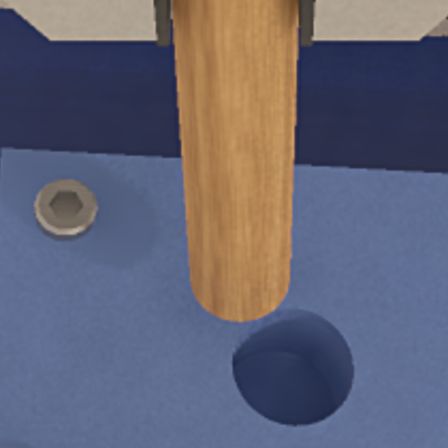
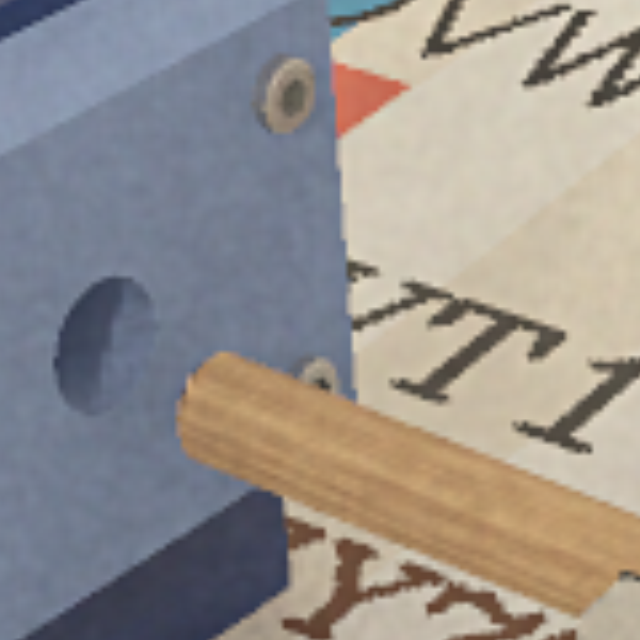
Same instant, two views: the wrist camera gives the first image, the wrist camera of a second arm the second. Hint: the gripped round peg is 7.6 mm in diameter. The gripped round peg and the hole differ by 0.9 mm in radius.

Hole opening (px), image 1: (293, 365)
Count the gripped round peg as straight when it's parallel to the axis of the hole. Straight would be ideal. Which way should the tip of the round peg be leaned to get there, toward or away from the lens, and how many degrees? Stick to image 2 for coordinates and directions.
Away from the lens, 8°
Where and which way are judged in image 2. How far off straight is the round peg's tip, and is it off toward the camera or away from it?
8°, toward the camera
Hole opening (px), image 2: (106, 346)
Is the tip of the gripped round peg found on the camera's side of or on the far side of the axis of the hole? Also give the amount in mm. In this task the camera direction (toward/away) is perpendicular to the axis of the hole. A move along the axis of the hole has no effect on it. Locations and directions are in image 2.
7 mm to the far side
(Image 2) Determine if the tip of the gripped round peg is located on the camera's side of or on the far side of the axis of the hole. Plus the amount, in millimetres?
7 mm to the far side
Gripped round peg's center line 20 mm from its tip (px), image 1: (237, 139)
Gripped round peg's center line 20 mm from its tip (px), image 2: (448, 502)
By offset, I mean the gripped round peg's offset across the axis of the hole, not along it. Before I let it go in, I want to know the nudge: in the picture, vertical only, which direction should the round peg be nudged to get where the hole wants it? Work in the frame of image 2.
Up
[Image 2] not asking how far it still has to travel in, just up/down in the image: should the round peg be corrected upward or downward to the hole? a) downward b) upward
b
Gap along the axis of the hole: 4 mm
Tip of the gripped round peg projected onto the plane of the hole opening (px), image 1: (233, 301)
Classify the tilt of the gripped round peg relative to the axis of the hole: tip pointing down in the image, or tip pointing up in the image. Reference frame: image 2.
Down
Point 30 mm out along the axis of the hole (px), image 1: (364, 184)
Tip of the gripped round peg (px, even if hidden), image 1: (240, 280)
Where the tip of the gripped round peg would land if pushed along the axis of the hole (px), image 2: (162, 383)
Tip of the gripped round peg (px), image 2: (203, 403)
